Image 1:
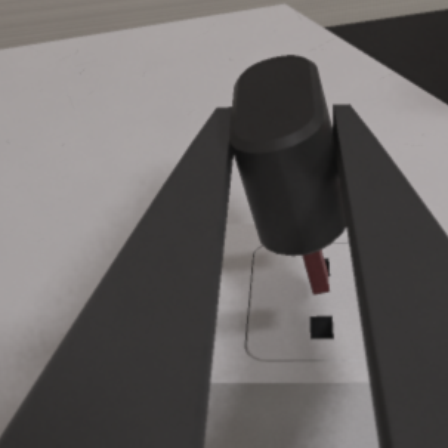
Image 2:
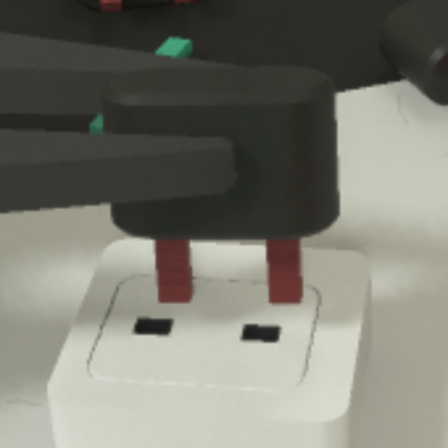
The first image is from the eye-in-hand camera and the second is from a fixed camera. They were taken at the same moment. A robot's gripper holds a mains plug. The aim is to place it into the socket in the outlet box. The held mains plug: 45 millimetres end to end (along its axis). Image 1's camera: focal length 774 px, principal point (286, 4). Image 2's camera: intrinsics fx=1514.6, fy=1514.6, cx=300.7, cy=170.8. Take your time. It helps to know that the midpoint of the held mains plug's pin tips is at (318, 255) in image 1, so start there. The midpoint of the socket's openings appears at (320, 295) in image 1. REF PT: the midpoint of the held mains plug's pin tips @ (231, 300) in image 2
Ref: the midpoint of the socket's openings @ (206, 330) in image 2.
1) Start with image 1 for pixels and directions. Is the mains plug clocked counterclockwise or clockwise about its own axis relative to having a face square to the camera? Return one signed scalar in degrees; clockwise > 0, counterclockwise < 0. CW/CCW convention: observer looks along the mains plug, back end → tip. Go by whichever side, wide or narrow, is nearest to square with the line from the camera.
+7
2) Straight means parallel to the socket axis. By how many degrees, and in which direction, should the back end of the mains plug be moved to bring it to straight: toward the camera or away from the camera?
3°, away from the camera
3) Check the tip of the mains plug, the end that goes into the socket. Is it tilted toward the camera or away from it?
Away from it
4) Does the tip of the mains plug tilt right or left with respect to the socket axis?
Right
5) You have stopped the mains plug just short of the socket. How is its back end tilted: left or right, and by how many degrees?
Left, 12°
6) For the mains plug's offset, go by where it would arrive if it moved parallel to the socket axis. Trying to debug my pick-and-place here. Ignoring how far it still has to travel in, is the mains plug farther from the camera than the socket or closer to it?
Farther
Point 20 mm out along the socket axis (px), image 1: (319, 224)
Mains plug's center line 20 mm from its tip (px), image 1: (299, 187)
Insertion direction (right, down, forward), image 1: [0.02, 0.95, 0.30]
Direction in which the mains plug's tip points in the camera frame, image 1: [0.23, 0.91, 0.33]
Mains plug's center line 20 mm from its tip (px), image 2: (225, 206)
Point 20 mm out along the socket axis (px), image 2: (200, 248)
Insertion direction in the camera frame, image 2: [0.03, 0.84, 0.54]
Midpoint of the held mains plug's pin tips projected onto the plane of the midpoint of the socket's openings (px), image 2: (233, 330)
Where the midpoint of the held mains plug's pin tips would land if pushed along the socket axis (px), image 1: (318, 281)
